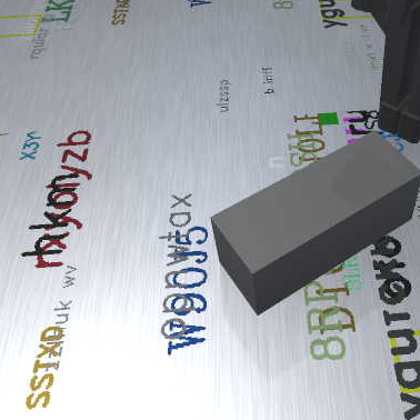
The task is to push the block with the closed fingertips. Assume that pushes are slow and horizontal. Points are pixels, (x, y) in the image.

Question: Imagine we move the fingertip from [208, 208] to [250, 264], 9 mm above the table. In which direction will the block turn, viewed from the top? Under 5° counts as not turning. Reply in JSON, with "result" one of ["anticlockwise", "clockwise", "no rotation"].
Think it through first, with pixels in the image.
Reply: In the image, it goes mostly down.
The center of mass is at [319, 218]. Projected to the push's height, it's at [318, 225].
The push's line passes left of the center of mass.
Pushing down, left of the center of mass, turns it counterclockwise.
Answer: {"result": "anticlockwise"}
